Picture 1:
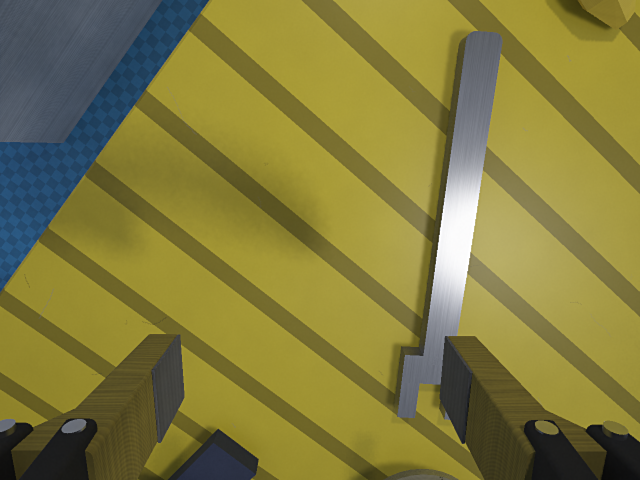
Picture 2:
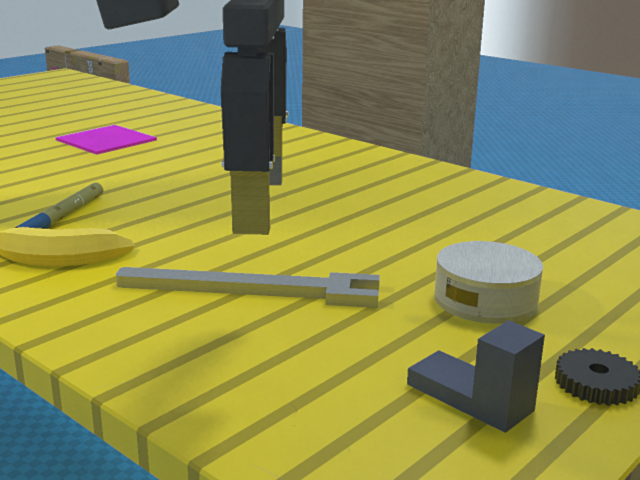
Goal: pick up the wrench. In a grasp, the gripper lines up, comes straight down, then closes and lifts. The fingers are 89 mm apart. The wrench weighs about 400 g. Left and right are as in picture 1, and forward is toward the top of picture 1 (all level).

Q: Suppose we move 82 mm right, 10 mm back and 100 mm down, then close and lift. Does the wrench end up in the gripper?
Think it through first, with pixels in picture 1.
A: Open fingertips: (377, 292) and (527, 293)
Their height above the table: 5 mm
Way in: clear.
The fingers overlap it by 6 mm from their tips.
Width at the pads: 19 mm
Once gripped, the pads press on it head-on.
Weight: about 400 g
Center of mass: (448, 261), 19 mm horizontally from the middle of where it's gripped
The pads can hold that.
Answer: Yes.

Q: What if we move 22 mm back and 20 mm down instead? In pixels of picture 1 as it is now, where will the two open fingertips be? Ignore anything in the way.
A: (202, 389) and (423, 390)

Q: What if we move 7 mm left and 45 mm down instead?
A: (199, 313) and (396, 314)

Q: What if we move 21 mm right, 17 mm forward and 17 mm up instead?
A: (232, 343) and (533, 344)

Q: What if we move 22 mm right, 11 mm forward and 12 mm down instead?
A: (252, 320) and (493, 321)

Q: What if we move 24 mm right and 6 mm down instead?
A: (254, 356) and (501, 358)

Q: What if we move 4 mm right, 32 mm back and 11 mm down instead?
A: (208, 426) and (437, 426)

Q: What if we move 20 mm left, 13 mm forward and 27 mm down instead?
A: (150, 300) and (372, 302)
